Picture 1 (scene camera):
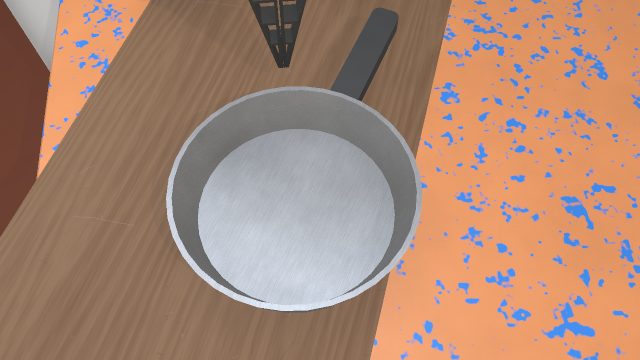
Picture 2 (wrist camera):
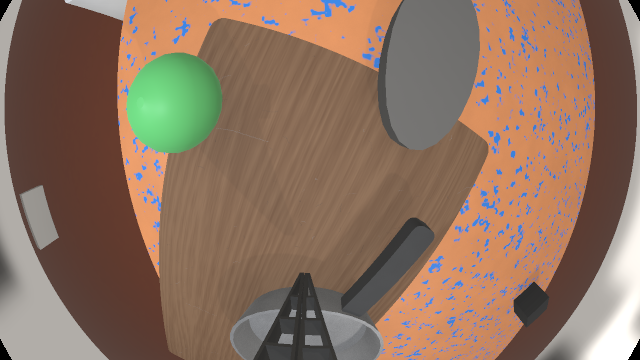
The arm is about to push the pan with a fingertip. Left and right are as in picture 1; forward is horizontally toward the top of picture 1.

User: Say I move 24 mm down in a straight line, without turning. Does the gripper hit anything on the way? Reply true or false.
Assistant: false
